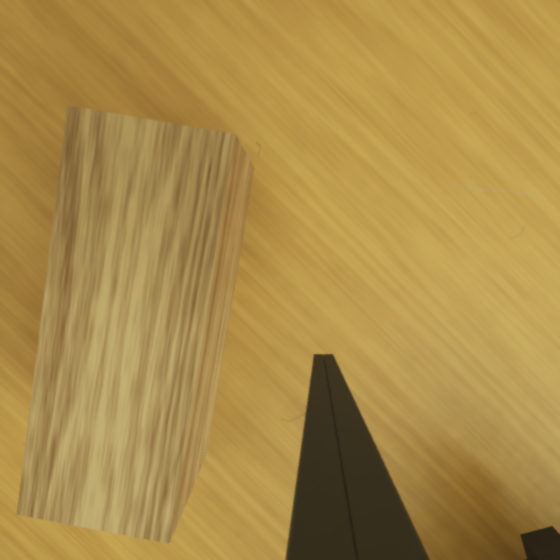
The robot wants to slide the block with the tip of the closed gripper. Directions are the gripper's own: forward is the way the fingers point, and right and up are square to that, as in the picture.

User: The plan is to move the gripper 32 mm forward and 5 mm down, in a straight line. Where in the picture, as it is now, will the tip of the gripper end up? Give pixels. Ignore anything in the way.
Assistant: (317, 344)

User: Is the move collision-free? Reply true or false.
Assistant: true
